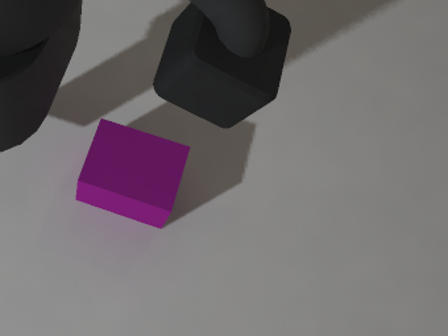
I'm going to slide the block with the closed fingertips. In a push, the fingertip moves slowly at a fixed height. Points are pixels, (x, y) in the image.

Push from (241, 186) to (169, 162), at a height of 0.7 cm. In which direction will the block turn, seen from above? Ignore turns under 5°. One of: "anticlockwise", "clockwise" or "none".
anticlockwise

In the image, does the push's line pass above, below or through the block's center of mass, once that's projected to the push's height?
Above it

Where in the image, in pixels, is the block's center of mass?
(131, 174)
